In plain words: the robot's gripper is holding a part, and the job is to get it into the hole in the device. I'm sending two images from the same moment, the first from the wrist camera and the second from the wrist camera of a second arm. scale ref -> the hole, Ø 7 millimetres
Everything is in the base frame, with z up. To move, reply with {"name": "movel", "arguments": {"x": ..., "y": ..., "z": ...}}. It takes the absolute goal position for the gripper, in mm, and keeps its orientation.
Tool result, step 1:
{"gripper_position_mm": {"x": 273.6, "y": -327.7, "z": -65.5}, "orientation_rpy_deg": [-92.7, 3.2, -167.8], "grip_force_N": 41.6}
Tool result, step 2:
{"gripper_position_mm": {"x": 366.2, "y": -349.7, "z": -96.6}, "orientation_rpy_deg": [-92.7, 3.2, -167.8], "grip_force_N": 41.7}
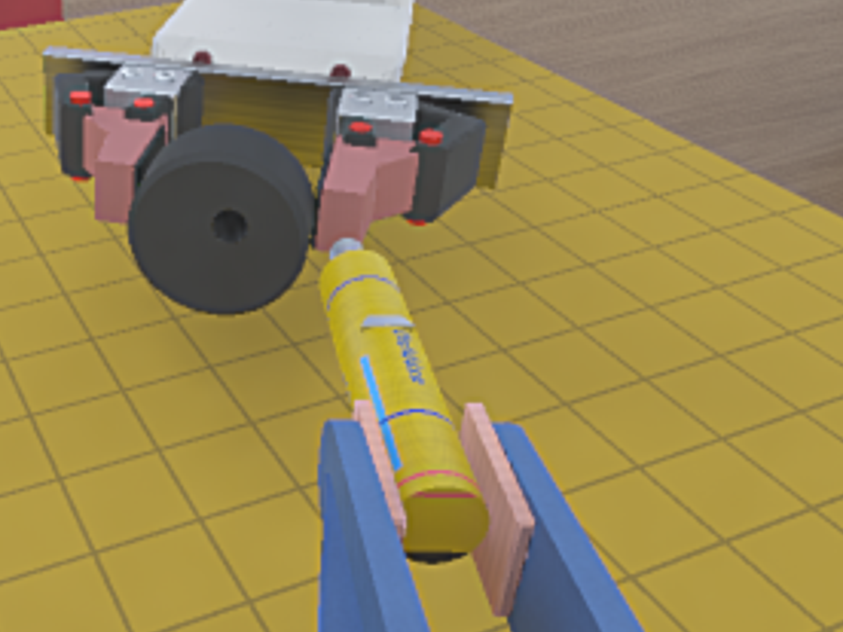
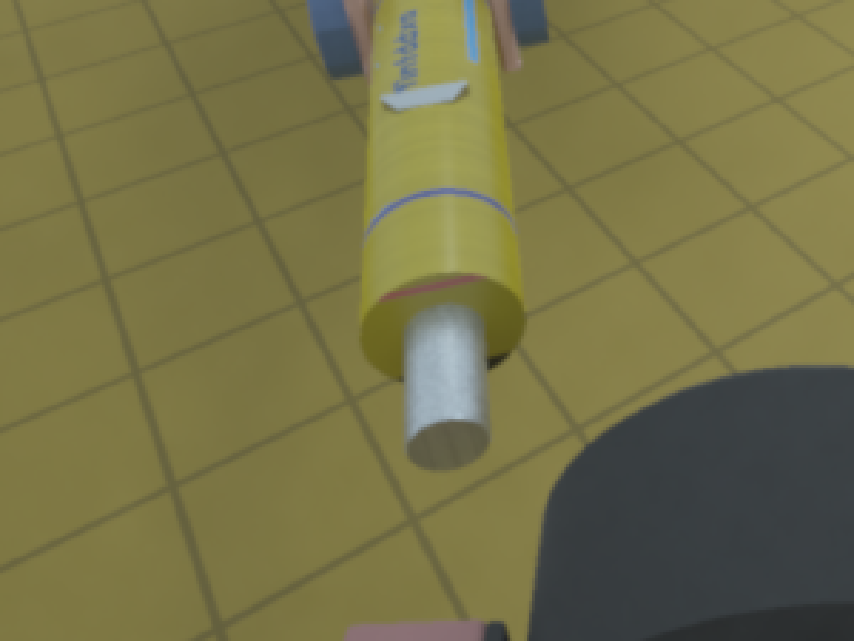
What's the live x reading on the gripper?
366.2

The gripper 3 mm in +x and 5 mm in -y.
{"name": "movel", "arguments": {"x": 369.2, "y": -354.7, "z": -96.6}}

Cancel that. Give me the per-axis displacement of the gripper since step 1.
{"x": 92.6, "y": -22.0, "z": -31.1}
